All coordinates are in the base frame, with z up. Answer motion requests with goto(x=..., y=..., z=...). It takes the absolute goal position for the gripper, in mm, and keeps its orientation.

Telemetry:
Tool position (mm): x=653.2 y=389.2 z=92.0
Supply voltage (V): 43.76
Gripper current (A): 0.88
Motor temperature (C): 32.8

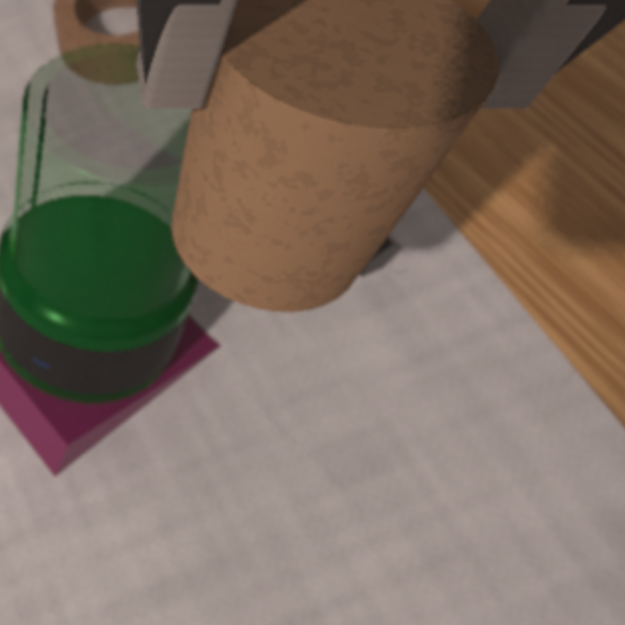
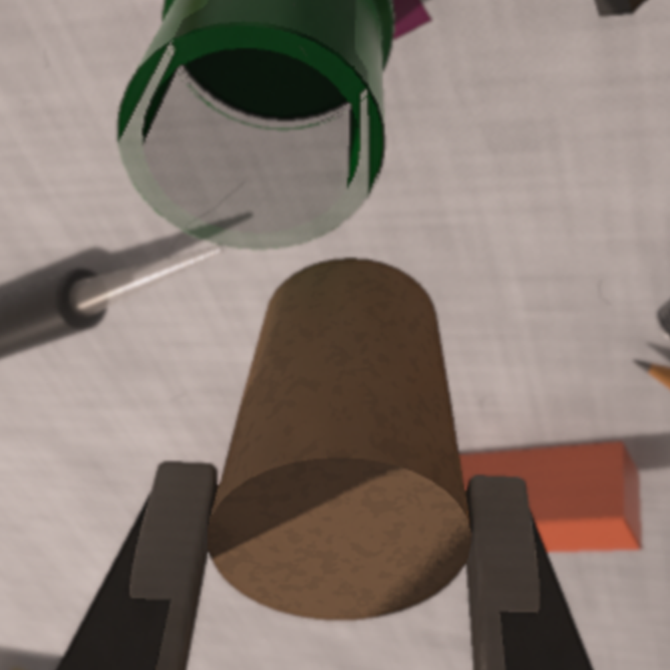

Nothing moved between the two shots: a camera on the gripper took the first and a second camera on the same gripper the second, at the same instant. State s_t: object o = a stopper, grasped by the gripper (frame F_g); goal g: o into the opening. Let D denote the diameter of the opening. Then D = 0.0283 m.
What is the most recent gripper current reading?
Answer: 0.88 A

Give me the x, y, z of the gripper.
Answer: x=653.2 y=389.2 z=92.0
